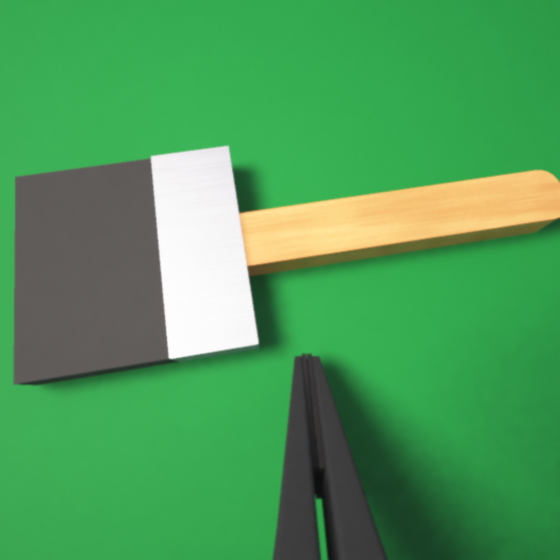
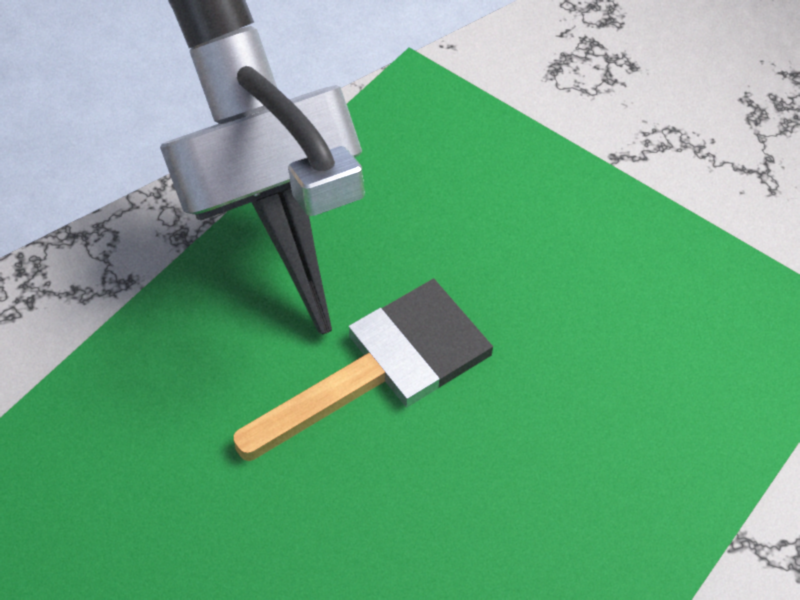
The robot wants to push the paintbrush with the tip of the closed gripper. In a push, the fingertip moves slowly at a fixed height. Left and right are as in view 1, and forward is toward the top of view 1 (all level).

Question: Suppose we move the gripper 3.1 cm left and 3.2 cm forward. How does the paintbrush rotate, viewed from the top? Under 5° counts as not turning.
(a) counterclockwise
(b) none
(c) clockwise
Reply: c

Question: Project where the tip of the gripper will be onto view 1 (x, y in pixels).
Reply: (208, 268)
